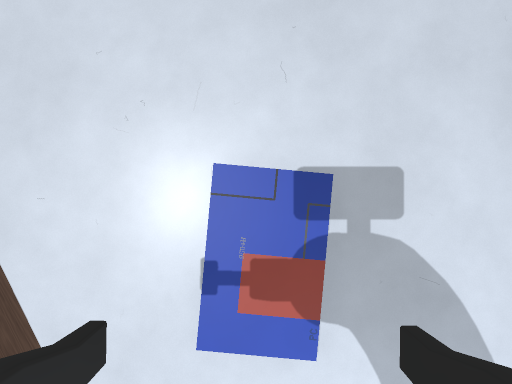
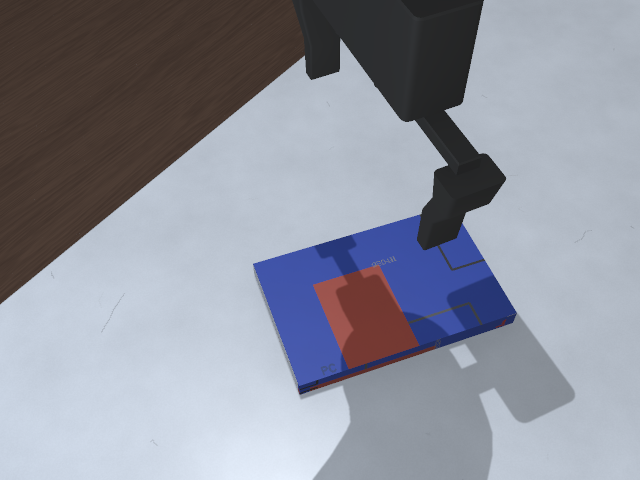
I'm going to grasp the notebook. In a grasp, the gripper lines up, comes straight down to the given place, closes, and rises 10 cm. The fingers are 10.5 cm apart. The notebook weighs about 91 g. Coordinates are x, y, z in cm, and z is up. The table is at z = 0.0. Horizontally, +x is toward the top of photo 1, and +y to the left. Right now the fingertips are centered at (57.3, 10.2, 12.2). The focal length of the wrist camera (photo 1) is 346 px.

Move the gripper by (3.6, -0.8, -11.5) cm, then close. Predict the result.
It's held firmly, and lifts cleanly.

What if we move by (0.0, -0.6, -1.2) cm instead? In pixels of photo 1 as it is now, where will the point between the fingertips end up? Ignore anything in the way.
(269, 331)

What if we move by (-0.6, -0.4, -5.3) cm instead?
(260, 311)

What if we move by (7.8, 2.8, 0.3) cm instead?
(172, 125)

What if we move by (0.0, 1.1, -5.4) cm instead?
(233, 299)
